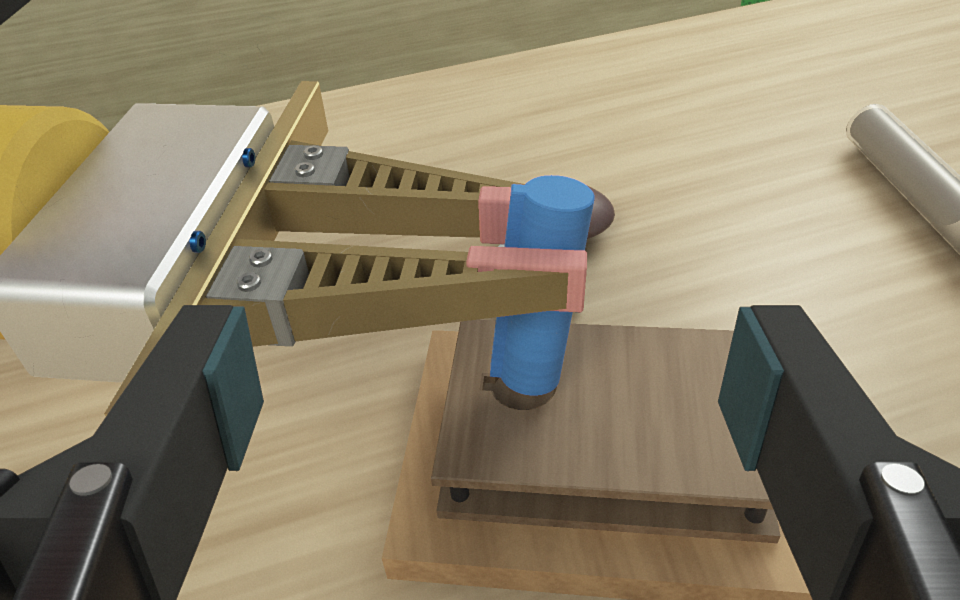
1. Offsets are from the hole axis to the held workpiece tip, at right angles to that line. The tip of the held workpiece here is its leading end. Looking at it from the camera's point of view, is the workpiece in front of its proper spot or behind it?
front
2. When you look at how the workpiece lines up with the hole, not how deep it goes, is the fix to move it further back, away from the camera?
Yes
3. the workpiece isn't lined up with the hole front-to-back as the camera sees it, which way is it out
forward, toward the camera
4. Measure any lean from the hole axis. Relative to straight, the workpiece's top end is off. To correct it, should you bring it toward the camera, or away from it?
toward
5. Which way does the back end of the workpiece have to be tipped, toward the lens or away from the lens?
Toward the lens
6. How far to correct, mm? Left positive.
2 mm
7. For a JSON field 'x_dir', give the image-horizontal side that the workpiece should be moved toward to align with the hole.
left
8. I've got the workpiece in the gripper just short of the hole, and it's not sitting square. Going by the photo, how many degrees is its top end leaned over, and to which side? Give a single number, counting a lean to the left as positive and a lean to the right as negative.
-7°
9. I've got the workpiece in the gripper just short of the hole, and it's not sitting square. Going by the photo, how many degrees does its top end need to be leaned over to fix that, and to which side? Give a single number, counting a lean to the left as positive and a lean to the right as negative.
7°
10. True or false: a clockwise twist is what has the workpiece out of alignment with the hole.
False
